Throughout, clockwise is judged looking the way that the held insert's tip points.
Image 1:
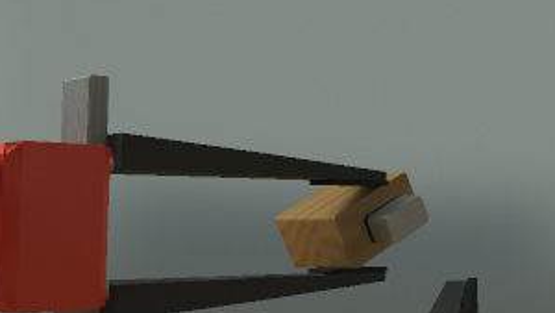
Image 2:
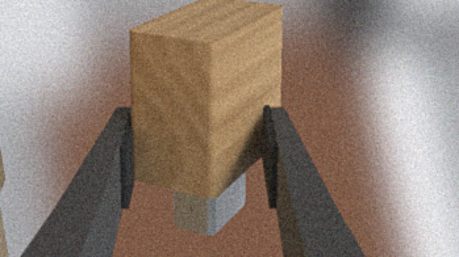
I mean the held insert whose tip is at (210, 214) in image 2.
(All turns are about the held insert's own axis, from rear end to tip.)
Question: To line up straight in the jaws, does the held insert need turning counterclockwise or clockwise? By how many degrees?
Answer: Counterclockwise, 27°
